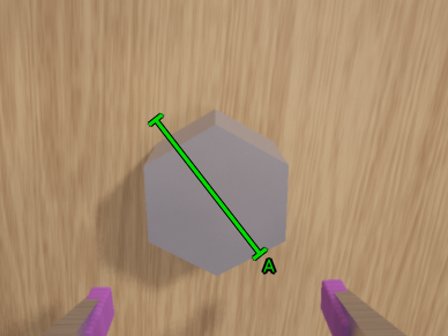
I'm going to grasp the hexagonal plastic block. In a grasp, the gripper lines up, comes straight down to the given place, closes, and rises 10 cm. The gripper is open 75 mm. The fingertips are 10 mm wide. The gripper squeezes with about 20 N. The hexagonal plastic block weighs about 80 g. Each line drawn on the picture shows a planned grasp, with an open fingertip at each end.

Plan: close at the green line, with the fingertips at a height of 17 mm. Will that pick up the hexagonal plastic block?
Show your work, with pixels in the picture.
Open fingertips: (155, 119) and (259, 253)
Way in: clear.
The fingers overlap it by 20 mm from their tips.
Width at the pads: 53 mm
Once gripped, the pads press on it about 5° from head-on.
Weight: about 80 g
Center of mass: (215, 187), 3 mm horizontally from the middle of where it's gripped
The pads can hold that.
Answer: Yes.
